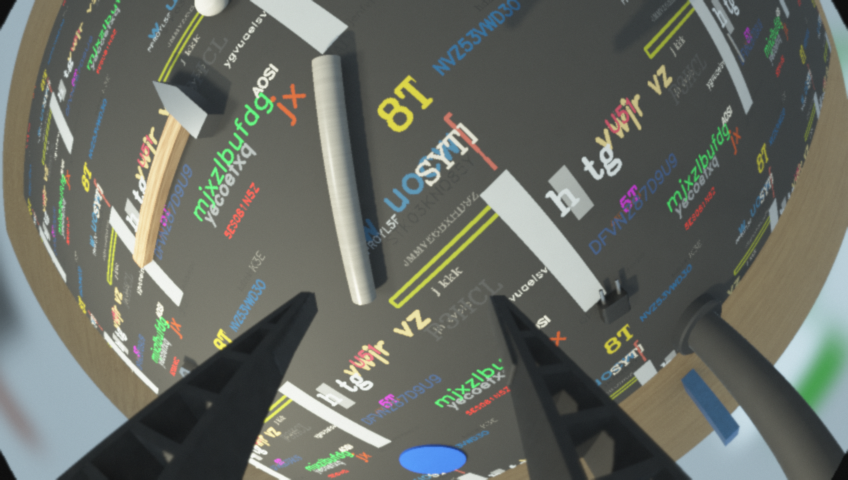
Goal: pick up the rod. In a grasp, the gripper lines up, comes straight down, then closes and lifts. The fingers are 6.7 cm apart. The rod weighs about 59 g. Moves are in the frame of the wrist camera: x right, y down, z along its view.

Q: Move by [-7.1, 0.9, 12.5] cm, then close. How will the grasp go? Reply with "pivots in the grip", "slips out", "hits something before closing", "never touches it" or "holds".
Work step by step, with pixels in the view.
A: Open fingertips: [292, 279] and [366, 282]
Their height above the table: 1.2 cm
Way in: a finger hits the rod at [365, 290].
Answer: hits something before closing

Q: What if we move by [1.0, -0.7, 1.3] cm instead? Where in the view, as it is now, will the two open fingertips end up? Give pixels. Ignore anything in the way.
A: [349, 281] and [505, 282]

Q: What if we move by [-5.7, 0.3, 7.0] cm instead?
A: [276, 280] and [371, 285]

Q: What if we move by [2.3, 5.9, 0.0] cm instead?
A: [380, 429] and [529, 424]

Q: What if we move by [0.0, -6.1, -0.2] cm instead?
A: [316, 148] and [488, 146]

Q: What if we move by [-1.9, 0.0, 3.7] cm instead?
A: [307, 286] and [434, 289]

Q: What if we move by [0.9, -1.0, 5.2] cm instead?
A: [364, 266] and [484, 267]

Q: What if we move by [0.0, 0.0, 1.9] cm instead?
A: [331, 293] and [478, 295]

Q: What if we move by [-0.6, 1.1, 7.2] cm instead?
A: [348, 295] and [453, 297]
